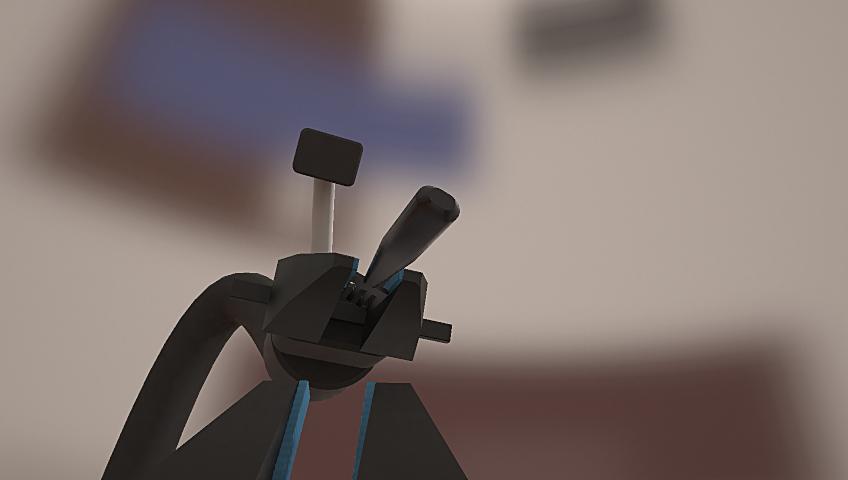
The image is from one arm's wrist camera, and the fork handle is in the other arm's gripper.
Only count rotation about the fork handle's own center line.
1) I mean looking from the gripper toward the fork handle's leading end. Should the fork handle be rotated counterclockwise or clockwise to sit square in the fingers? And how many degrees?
clockwise, 19 degrees
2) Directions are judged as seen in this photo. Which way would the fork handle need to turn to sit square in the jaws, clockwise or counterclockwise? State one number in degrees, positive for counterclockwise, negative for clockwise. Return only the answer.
19
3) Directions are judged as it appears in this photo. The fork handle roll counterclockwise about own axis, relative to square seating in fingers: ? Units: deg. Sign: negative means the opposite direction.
-19
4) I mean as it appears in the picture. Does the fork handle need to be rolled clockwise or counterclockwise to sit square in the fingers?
counterclockwise
